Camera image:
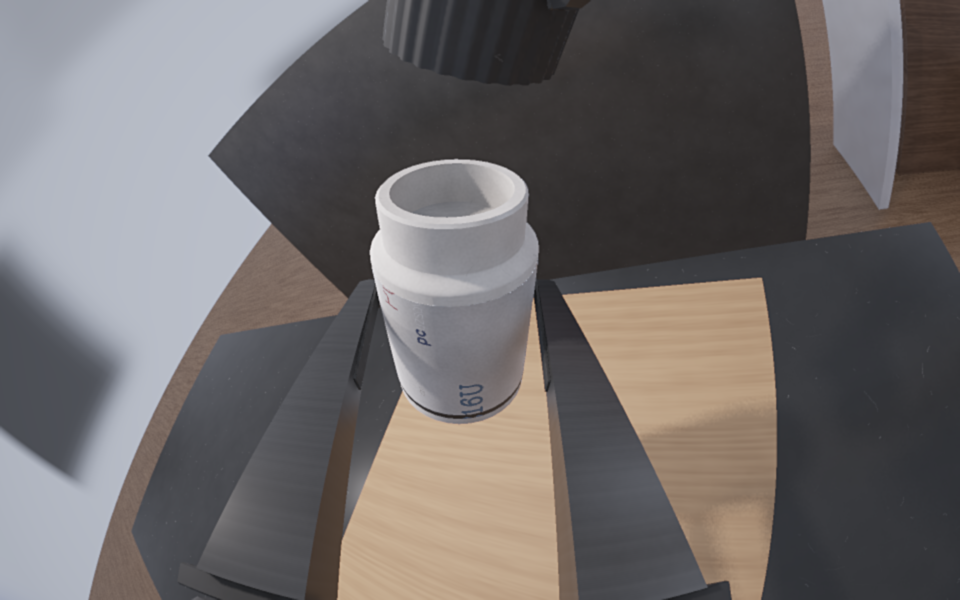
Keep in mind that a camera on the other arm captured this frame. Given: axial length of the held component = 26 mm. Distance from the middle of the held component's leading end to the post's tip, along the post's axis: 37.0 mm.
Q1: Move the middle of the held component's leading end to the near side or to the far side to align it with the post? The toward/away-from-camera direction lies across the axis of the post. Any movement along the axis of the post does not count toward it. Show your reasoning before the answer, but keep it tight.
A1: Leading end at (470, 46), post at (451, 186)
Gap along the axis ≈ 37.0 mm
Pushed straight on, it lands at (471, 168)
Its miss has a component of 17.1 px to the far side
Scale that way ≈ 1.4 px/mm
Offset = 17.1 / 1.4 = 12.2 mm
=> Near side
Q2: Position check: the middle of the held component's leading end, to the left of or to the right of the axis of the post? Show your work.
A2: Leading end at (470, 46), post at (451, 186)
Gap along the axis ≈ 37.0 mm
Pushed straight on, it lands at (471, 168)
Its miss has a component of 20.7 px right
Scale that way ≈ 3.48 px/mm
Offset = 20.7 / 3.48 = 5.9 mm
=> Right
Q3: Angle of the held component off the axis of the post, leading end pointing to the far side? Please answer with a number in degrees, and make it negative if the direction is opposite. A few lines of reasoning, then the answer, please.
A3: If it were straight, the held component would be seen about 85° from end-on
It's seen about 70° from end-on
Its back end leans 85 - 70 = 15° to the near side, so its leading end points to the far side
=> 15
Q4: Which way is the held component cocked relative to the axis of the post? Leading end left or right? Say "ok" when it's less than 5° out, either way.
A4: Left
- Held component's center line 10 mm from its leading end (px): (479, 13)
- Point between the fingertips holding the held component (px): (484, 26)
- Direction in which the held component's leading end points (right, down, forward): [-0.22, 0.53, 0.82]
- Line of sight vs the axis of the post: 65°
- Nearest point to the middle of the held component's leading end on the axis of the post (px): (446, 51)
